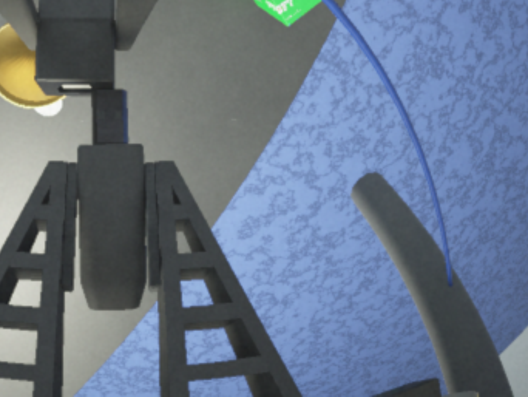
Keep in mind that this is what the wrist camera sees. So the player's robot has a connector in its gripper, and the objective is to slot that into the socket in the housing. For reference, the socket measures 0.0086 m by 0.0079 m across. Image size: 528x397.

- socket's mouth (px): (76, 89)
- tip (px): (109, 91)
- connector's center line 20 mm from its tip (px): (111, 180)
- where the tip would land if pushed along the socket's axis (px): (109, 89)

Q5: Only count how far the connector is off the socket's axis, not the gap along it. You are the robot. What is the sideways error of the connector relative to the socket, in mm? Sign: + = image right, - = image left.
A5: +7 mm

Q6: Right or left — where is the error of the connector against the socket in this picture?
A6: Right

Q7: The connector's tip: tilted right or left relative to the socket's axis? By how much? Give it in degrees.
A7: 1° left
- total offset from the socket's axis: 7 mm
